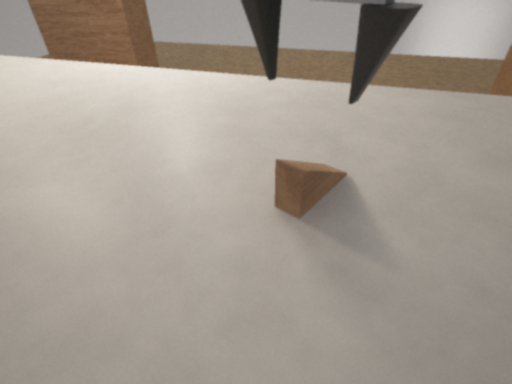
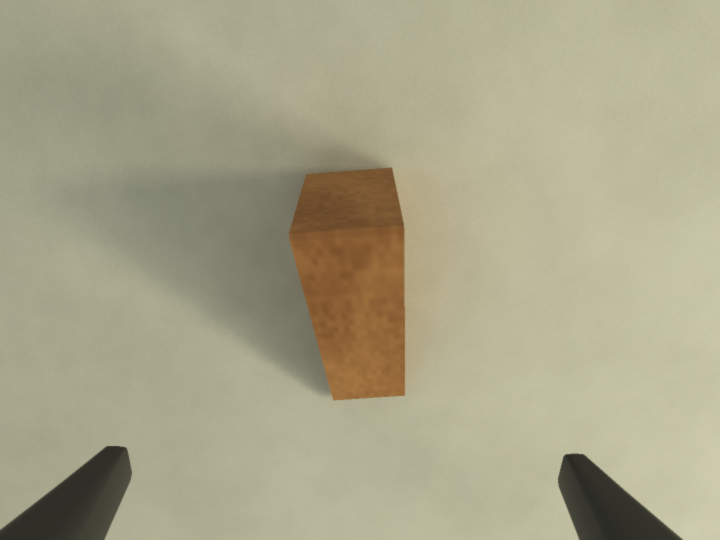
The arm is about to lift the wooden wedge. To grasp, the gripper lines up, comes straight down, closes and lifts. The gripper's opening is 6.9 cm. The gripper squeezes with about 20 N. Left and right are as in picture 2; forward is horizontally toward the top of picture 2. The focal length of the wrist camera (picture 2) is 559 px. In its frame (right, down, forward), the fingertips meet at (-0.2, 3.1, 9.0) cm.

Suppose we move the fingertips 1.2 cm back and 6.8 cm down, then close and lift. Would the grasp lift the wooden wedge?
No.

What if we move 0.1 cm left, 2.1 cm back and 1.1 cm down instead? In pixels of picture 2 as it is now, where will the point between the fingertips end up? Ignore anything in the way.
(341, 502)

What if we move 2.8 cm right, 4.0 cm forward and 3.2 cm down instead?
(501, 163)

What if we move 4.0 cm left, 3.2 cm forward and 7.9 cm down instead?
(198, 146)

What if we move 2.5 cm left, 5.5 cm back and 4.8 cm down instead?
(260, 483)
